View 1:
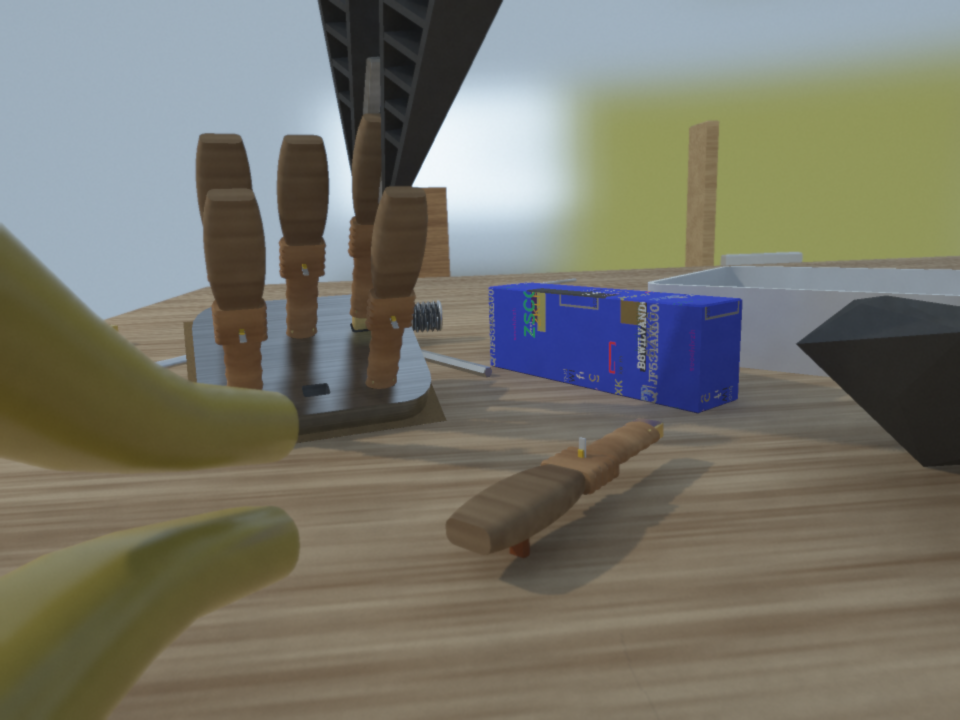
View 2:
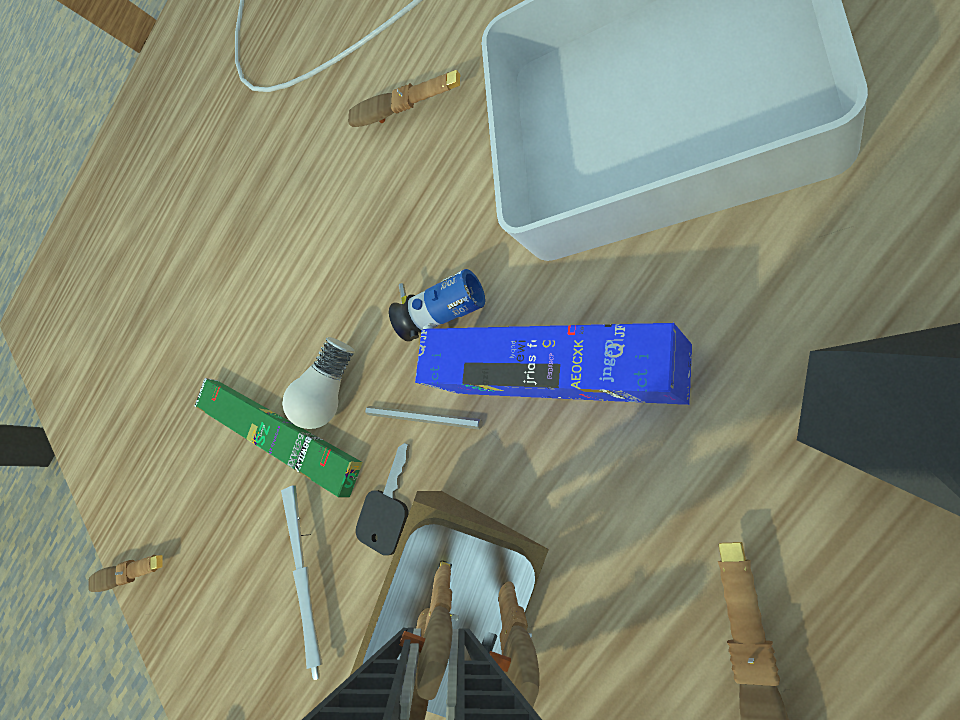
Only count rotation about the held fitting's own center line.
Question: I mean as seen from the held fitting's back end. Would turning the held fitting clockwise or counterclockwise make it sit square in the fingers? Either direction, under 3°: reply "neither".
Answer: Counterclockwise

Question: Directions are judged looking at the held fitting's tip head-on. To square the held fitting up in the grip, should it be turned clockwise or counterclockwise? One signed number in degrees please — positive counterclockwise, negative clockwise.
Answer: -19

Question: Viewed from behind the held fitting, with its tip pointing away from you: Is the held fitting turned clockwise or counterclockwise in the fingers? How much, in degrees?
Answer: Clockwise, 19°

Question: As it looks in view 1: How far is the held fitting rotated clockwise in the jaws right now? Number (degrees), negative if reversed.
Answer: 19
